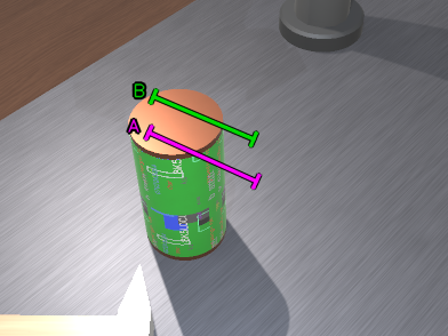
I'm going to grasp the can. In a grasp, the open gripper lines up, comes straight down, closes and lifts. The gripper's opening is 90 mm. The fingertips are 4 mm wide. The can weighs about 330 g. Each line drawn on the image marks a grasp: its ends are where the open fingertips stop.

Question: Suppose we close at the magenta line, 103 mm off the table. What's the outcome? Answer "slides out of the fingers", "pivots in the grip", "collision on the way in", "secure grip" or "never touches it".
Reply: collision on the way in
